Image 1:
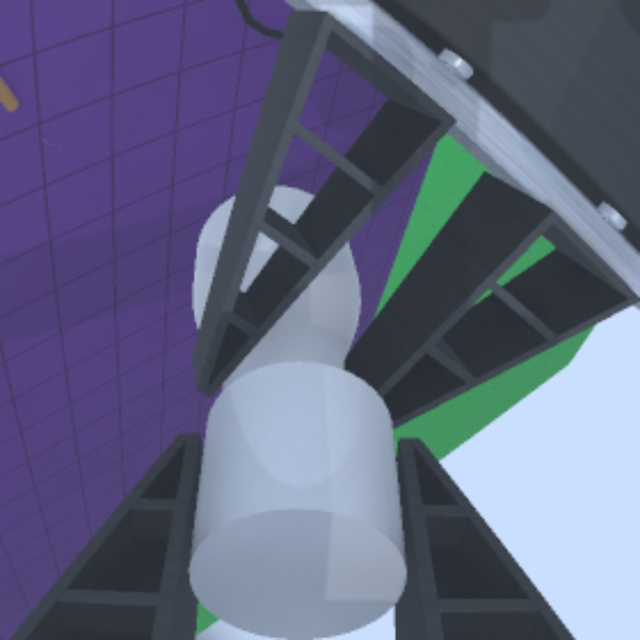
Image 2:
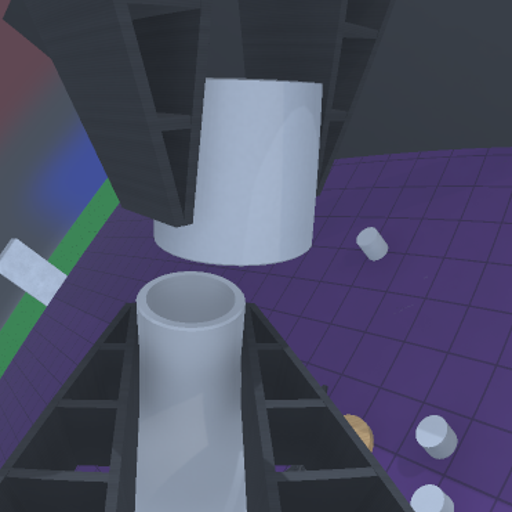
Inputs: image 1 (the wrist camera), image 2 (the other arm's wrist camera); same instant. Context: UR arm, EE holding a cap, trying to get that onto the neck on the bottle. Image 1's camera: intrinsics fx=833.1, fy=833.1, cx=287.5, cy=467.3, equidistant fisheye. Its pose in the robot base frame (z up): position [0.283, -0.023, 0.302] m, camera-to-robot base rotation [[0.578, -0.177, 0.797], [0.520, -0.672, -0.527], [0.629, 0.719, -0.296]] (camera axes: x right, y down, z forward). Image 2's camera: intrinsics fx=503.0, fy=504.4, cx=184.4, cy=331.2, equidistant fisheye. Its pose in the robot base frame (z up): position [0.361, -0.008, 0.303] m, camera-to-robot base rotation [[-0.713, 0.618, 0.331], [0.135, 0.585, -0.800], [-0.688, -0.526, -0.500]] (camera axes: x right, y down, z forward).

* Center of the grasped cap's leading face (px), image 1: (299, 433)
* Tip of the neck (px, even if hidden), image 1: (287, 424)
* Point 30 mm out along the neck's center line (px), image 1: (299, 565)
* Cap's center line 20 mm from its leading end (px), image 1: (298, 552)
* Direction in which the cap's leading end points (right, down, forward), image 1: [0.02, -0.71, 0.70]
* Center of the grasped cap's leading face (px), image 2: (233, 237)
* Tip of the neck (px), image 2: (190, 297)
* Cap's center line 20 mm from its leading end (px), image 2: (235, 107)
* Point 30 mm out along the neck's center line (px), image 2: (191, 138)
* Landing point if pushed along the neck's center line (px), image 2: (228, 325)
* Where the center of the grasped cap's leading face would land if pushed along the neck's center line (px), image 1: (292, 364)

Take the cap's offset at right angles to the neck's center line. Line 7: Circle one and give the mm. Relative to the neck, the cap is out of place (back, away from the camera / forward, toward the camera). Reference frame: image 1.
Forward, toward the camera, 11 mm

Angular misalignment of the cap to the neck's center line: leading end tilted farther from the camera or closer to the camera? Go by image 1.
Closer

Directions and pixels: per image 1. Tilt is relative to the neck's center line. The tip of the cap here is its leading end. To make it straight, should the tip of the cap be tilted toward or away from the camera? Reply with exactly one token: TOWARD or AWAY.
AWAY

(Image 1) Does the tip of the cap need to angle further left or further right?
Further left

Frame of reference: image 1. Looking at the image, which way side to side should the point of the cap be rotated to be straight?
Left

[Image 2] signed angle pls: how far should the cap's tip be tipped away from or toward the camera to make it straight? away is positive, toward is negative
+7°

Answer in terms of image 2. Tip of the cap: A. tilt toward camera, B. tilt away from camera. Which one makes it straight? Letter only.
B

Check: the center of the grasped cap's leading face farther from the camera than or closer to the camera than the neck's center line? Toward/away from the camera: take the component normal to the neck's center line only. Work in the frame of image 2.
Closer

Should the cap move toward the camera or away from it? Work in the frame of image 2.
away
